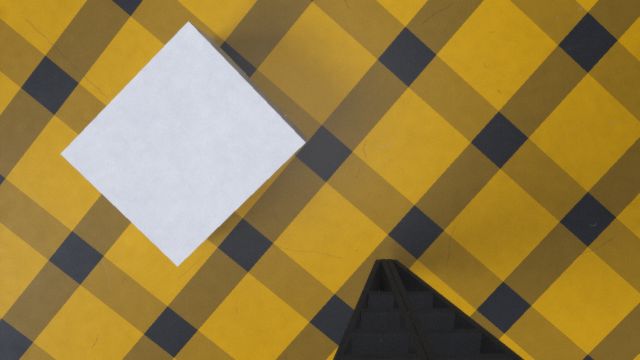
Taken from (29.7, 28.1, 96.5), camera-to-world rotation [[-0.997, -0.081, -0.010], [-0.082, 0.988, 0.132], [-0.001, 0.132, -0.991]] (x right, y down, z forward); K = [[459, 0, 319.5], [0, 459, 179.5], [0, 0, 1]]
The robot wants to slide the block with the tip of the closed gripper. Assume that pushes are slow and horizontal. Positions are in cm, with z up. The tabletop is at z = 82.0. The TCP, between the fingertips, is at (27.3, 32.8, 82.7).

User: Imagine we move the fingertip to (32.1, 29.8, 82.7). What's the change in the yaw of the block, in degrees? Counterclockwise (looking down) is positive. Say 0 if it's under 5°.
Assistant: 0

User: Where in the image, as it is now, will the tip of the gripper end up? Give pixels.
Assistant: (238, 169)

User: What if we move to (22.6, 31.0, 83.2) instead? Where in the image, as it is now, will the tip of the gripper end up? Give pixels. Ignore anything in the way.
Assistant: (551, 237)

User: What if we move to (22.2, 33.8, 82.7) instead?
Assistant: (542, 317)

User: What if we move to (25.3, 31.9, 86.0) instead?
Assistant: (491, 290)
